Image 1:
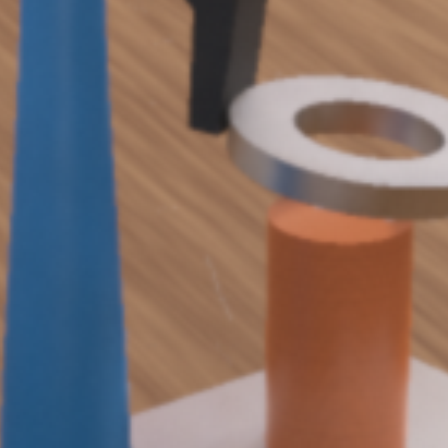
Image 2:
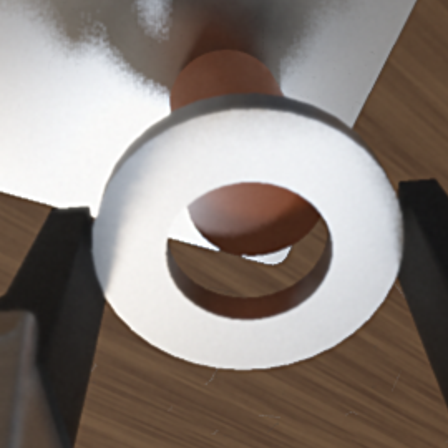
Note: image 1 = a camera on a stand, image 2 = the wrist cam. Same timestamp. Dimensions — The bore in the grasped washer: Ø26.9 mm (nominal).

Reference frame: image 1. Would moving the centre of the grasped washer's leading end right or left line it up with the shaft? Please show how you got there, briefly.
Leading end at (363, 163), shaft at (340, 215)
Gap along the axis ≈ 9.9 mm
Pushed straight on, it lands at (362, 215)
Its miss has a component of 21.9 px right
Scale that way ≈ 5.68 px/mm
Offset = 21.9 / 5.68 = 3.9 mm
So: Left
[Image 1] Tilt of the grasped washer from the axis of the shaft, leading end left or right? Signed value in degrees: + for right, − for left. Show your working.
Leading end at (363, 163)
10 mm back along its center line: (371, 111)
If it were straight, that would be at (365, 110)
The difference has a component of 6.8 px right
At about 5.75 px/mm, that's 6.8 / 5.75 = 1.2 mm
Its rear end leans asin(1.2 / 10) = 7° that way, so its leading end points left
So: -7
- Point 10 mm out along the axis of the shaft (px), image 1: (341, 162)
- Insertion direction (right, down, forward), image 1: [0.03, 0.95, 0.31]
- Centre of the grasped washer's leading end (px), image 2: (248, 233)
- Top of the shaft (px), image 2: (258, 195)
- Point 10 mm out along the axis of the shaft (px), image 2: (268, 223)
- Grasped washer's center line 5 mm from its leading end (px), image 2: (249, 250)
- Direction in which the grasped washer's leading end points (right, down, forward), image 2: [-0.06, -0.56, 0.82]
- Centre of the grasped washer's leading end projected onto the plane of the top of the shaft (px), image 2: (239, 205)
